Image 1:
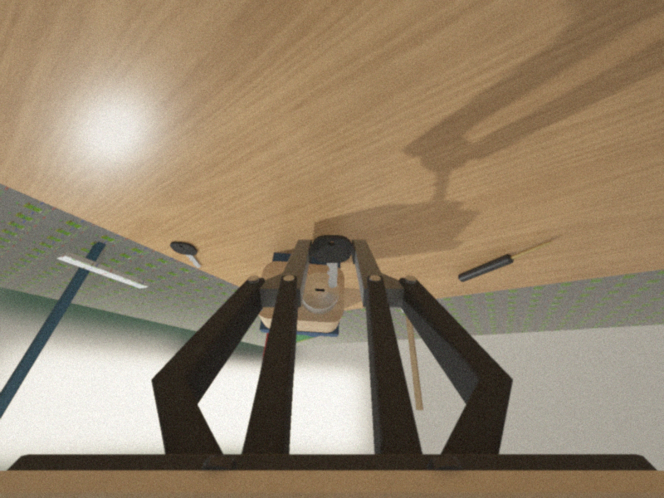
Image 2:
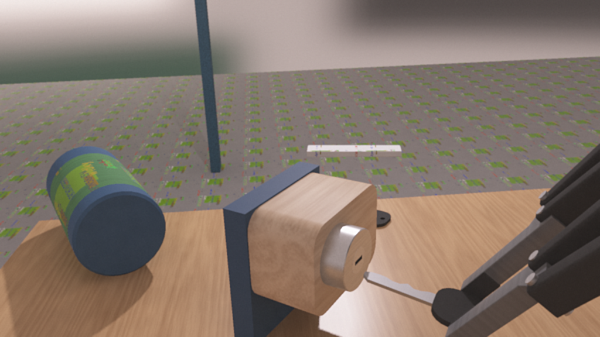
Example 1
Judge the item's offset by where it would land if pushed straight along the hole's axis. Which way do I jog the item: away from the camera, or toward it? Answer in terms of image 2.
away
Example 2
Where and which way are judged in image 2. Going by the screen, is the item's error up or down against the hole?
The error is down on the screen.
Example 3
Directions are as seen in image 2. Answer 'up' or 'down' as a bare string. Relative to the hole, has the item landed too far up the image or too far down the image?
down
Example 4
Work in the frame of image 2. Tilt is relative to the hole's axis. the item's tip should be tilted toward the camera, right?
no
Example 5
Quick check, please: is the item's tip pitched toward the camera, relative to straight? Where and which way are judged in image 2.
Yes
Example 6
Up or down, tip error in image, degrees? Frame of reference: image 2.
Up 4.2°
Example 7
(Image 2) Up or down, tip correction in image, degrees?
Down 4.2°
